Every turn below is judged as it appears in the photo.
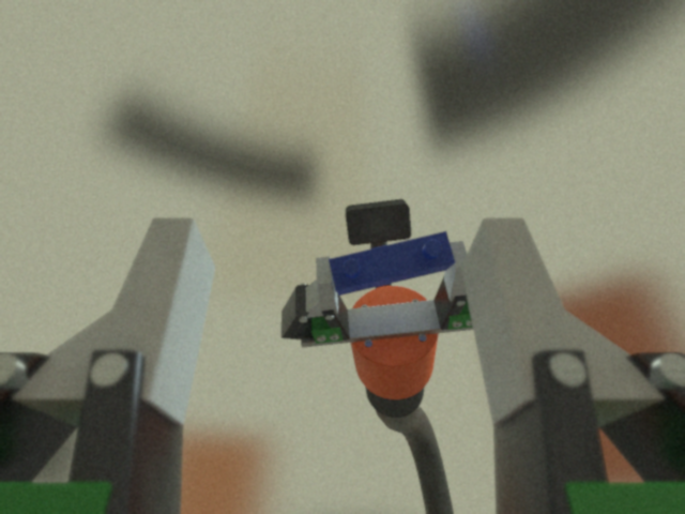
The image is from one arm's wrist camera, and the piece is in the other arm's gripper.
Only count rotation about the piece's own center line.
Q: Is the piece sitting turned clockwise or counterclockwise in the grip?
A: Counterclockwise
